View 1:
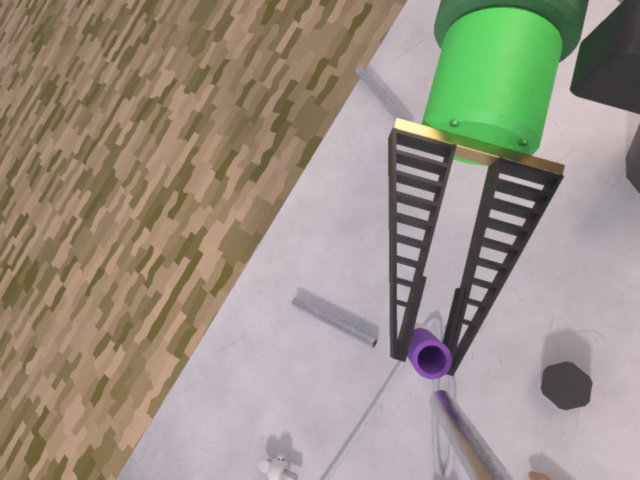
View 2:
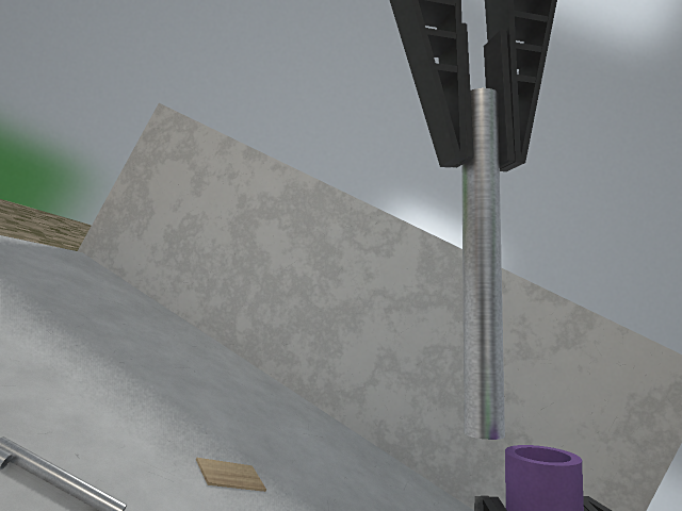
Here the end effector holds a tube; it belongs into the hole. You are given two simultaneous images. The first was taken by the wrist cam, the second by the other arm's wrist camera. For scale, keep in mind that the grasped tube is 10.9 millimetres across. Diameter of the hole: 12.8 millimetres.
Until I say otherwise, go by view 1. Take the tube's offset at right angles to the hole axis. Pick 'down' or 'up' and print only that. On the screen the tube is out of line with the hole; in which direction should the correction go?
up

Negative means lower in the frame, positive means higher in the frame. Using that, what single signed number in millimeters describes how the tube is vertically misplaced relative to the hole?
-18.6 mm

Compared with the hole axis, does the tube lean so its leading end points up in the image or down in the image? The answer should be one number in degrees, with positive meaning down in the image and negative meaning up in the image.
0
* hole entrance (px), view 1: (431, 359)
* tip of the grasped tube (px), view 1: (441, 402)
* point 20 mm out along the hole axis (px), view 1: (441, 372)
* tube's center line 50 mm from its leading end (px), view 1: (475, 455)
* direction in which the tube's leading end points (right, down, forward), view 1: [0.05, 0.02, 1.00]
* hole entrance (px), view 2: (542, 454)
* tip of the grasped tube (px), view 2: (484, 434)
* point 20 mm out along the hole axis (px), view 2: (540, 370)
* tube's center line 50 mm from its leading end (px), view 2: (481, 257)
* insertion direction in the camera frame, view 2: [-0.03, 0.99, -0.13]
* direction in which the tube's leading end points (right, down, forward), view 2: [-0.02, 0.99, -0.13]
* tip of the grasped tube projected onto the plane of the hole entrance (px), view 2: (484, 436)
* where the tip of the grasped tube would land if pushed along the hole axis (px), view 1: (441, 402)
